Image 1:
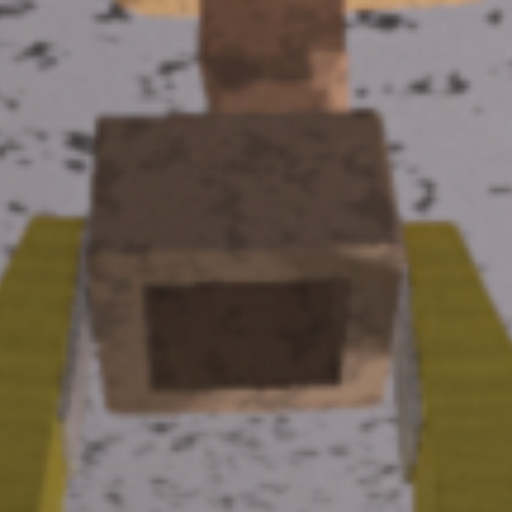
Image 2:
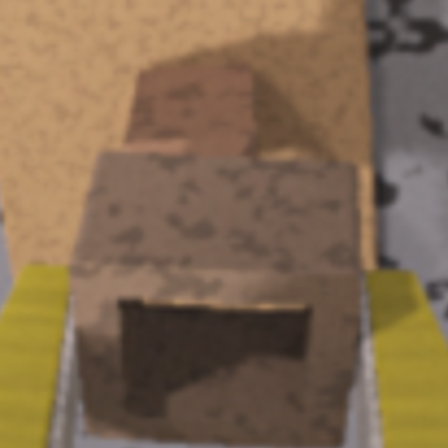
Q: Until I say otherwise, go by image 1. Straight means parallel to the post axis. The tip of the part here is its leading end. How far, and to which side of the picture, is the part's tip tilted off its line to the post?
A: 3° to the left

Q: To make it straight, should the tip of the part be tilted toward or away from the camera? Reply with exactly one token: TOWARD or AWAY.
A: TOWARD

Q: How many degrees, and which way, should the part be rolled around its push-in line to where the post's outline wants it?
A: 5° counterclockwise.

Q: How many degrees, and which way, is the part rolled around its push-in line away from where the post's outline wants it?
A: 5° clockwise.

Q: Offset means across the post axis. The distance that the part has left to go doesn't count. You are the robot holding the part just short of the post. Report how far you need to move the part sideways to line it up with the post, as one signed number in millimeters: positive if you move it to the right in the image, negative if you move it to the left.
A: +3.8 mm
